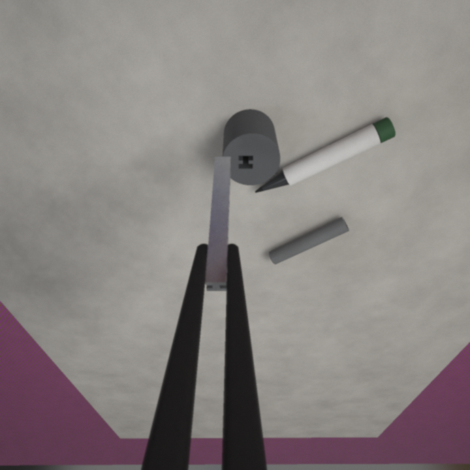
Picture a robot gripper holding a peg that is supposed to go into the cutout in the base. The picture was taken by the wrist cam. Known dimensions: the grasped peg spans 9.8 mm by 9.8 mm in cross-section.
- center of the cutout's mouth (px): (245, 162)
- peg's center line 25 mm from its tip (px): (221, 192)
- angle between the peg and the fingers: 14 degrees
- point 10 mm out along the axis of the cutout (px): (246, 169)
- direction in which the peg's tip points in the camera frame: [0.02, -0.82, 0.57]
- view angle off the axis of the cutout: 30 degrees
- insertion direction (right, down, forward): [0.00, -0.68, 0.73]
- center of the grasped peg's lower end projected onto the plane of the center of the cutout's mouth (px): (224, 142)
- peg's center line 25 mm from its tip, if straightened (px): (221, 184)
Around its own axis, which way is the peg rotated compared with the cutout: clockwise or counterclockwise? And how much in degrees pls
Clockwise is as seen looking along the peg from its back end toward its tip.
0 degrees
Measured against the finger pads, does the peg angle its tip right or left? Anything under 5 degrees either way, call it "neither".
neither
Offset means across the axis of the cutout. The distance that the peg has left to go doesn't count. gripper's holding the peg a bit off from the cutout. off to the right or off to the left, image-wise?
to the left
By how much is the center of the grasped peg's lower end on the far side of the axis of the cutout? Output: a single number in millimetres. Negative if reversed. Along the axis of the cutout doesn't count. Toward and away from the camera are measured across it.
-15.3
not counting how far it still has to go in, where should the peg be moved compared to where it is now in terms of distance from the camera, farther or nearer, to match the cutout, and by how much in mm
farther, 15.3 mm
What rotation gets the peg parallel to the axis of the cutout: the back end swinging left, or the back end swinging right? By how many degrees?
1 degree right
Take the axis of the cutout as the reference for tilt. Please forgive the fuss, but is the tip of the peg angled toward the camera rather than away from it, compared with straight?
Yes
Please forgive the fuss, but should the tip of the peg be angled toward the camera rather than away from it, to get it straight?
No
